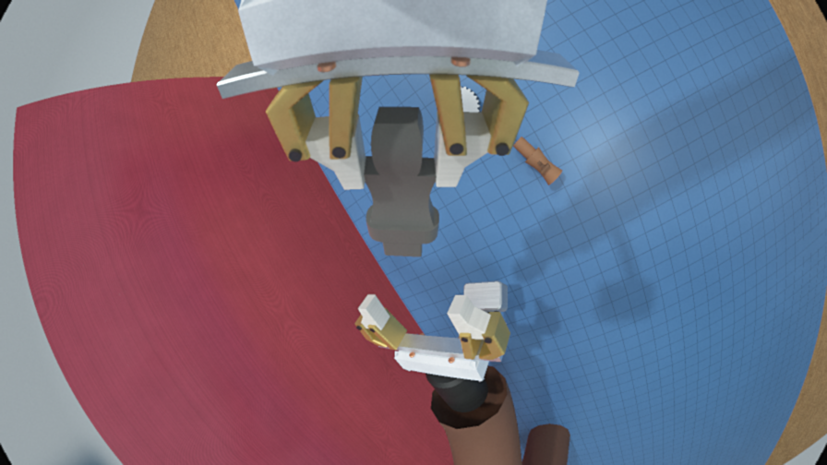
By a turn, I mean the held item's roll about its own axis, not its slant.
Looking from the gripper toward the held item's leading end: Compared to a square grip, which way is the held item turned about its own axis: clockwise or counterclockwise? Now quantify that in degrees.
4.8 deg clockwise
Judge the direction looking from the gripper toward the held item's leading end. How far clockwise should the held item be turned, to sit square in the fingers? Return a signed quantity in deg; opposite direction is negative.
-4.8
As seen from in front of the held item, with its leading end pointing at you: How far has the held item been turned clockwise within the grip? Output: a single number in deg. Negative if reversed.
-4.8
